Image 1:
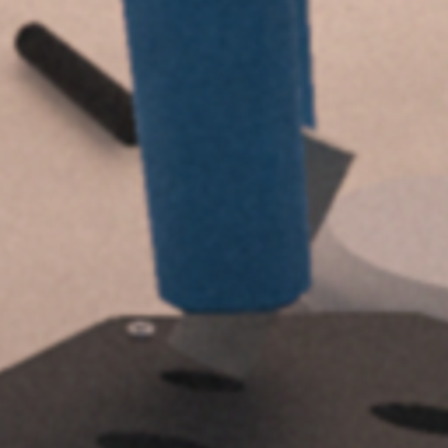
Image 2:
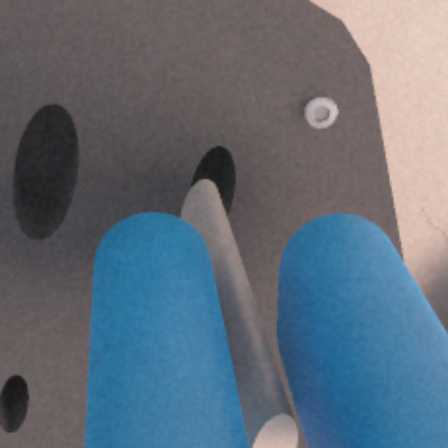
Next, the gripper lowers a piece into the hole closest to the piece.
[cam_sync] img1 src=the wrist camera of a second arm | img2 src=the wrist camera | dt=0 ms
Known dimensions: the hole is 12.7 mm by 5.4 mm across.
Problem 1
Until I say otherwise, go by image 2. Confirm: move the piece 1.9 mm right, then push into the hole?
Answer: Not yet. Swing the piece's rear end 4° left and 22° toward the camera, pivoting on its leading end. Twist it 8° clockwise, as seen from its rear end. Then make that move, and slide it straight in.
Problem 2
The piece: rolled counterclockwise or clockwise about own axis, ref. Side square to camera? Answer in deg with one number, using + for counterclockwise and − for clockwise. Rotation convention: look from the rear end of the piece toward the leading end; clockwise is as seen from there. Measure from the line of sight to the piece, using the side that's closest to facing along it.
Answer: -17
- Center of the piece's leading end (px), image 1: [208, 359]
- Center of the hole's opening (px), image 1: [202, 381]
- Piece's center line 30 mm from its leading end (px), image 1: [301, 163]
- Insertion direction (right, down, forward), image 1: [-0.01, 0.87, 0.49]
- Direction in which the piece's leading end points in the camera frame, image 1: [-0.38, 0.84, 0.38]
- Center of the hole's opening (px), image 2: [211, 194]
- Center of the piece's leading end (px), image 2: [200, 216]
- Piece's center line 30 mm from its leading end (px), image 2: [263, 418]
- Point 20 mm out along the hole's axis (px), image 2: [229, 269]
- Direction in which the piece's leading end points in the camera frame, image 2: [-0.20, -0.72, 0.67]
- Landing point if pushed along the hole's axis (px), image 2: [197, 201]
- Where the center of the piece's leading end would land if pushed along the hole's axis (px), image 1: [207, 387]
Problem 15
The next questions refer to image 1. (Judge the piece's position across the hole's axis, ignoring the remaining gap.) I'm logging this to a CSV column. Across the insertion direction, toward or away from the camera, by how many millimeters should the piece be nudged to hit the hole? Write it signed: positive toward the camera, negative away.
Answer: -1.8
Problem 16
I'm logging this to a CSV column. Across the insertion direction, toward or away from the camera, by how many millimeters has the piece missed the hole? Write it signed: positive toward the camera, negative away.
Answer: 1.8
